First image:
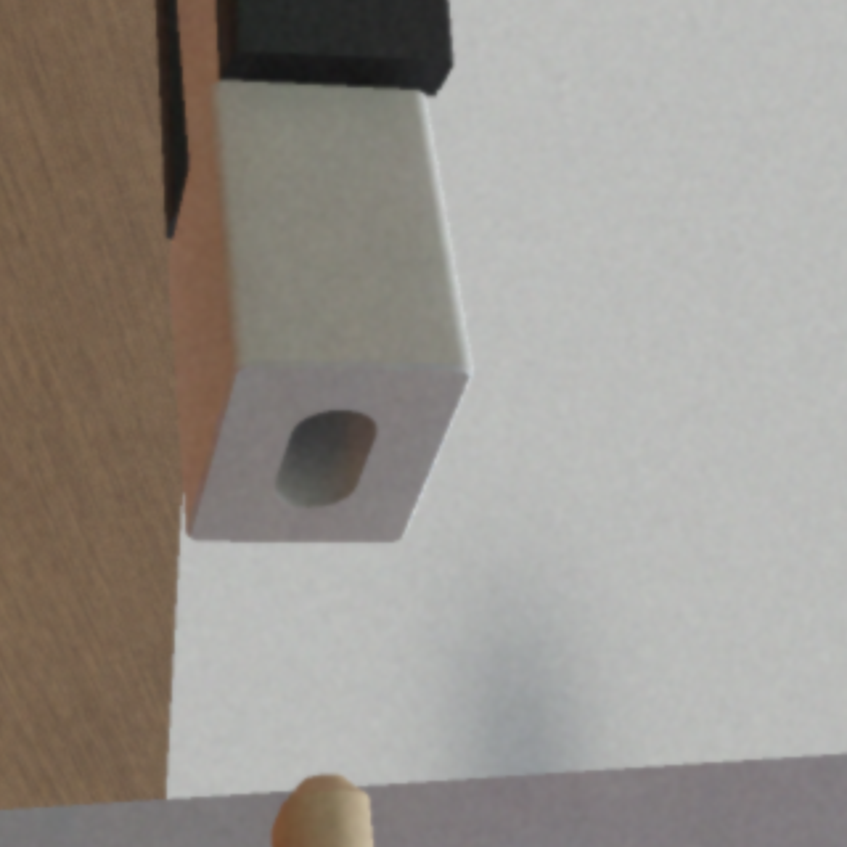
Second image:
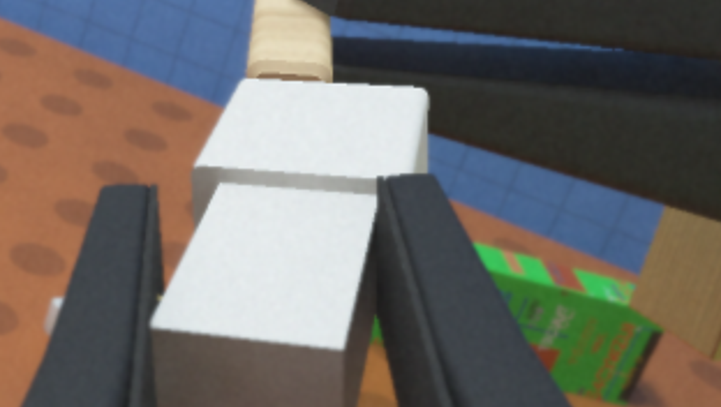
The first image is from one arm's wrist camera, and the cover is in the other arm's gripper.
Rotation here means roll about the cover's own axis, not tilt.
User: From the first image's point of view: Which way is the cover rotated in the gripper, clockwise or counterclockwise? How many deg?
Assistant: 0°
